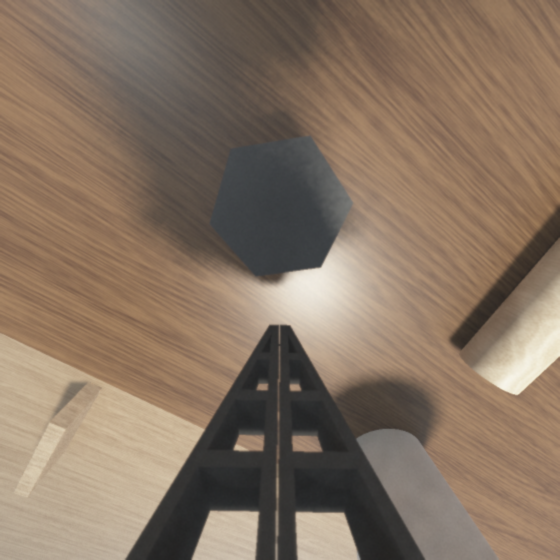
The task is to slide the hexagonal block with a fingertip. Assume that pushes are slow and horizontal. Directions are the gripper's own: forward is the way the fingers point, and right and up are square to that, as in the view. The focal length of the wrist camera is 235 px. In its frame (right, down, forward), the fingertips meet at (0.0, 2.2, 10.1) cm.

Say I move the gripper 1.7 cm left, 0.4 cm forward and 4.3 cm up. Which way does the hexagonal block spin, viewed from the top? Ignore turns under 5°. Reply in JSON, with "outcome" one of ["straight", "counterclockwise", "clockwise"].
{"outcome": "clockwise"}
